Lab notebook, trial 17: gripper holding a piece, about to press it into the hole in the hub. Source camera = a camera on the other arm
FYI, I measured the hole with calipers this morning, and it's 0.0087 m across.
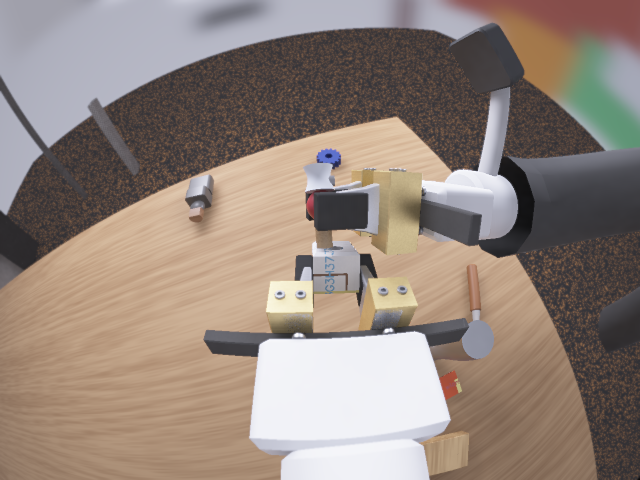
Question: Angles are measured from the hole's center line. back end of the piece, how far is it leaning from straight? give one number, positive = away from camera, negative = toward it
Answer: +9°
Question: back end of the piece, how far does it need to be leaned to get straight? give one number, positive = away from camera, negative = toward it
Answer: -9°
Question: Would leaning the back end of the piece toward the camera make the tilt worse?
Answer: No
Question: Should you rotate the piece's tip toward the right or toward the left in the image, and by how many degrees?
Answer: Toward the left, 4°
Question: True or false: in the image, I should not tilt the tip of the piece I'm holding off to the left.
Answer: False
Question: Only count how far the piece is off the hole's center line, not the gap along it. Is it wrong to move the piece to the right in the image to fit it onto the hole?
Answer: No
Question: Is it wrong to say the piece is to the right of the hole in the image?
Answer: Yes
